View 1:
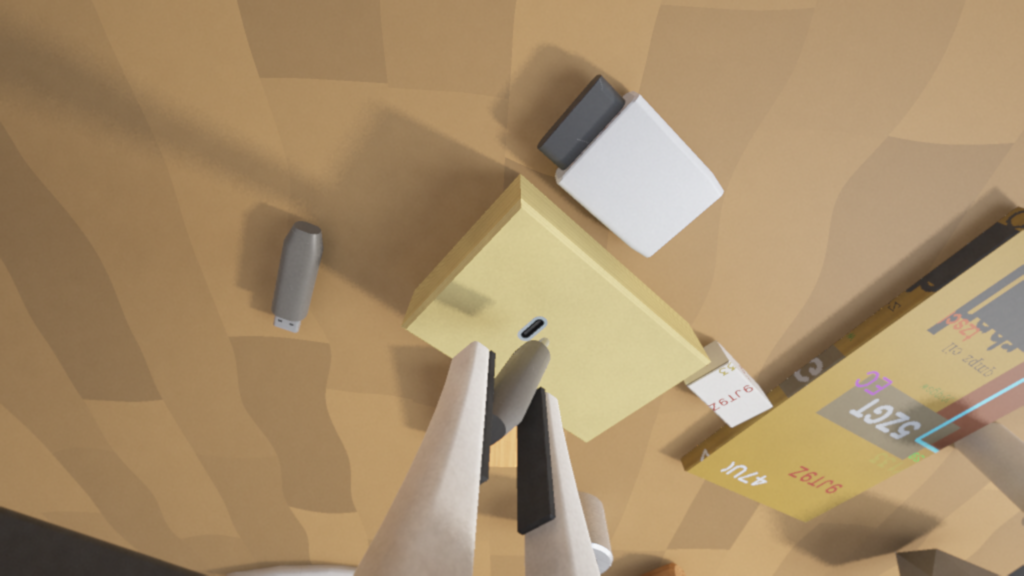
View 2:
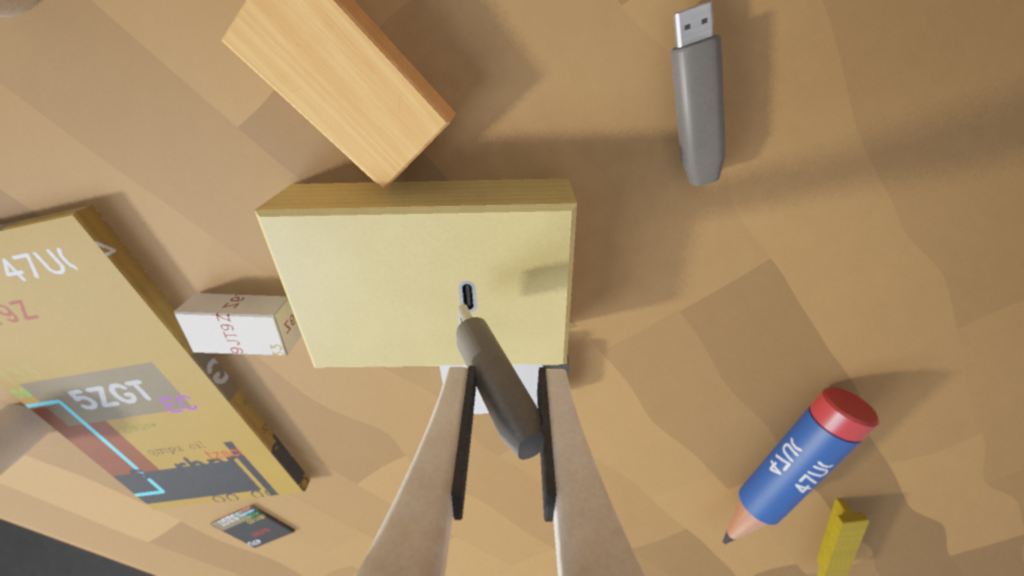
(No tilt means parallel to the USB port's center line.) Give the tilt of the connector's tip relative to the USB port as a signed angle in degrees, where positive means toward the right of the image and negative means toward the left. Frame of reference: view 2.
-24°
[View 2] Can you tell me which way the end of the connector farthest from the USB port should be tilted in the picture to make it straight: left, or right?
Left
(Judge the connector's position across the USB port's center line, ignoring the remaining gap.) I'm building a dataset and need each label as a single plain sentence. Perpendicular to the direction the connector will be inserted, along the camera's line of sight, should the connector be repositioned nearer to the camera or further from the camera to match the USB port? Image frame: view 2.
It should be repositioned nearer to the camera.
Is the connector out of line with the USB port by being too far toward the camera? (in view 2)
No
